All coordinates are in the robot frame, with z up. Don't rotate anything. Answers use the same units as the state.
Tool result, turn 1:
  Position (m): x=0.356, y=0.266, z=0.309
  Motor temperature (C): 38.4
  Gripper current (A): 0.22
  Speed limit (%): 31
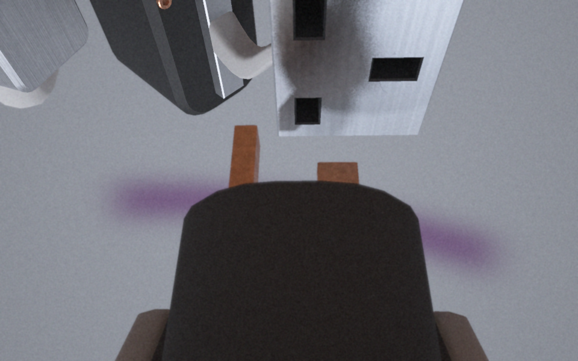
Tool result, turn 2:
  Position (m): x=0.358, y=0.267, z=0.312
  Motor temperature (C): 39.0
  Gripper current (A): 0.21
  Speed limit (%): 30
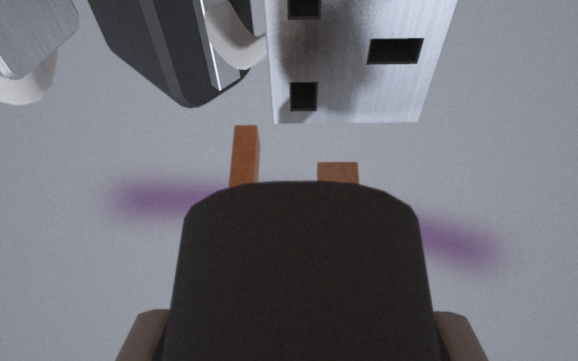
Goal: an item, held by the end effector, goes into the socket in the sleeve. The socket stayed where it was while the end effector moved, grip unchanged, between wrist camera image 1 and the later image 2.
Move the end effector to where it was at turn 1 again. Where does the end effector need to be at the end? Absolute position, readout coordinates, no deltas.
x=0.356, y=0.266, z=0.309

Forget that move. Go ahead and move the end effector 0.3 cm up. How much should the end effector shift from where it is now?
x=0.000, y=0.000, z=0.003
